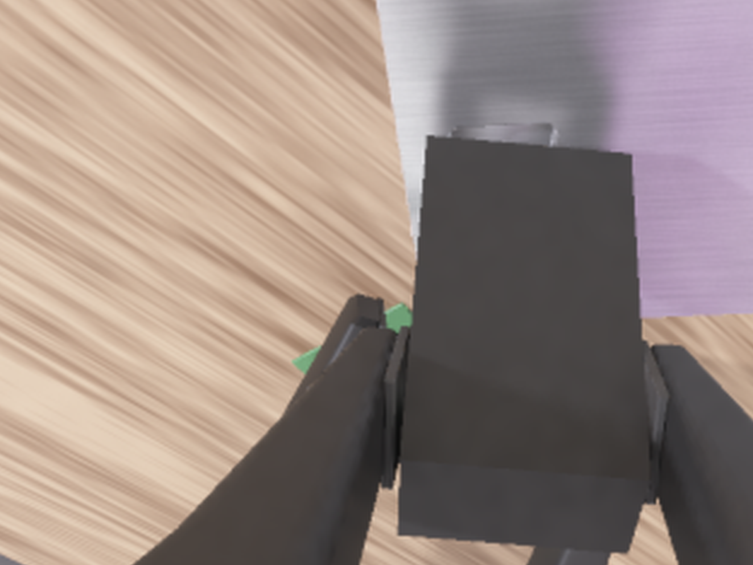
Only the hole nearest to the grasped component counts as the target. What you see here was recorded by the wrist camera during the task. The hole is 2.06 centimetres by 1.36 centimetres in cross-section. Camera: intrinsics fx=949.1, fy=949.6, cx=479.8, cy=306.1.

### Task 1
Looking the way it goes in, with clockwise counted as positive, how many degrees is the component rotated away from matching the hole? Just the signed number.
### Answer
+9
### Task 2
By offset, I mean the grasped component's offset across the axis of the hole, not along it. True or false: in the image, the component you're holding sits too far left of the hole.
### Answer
False
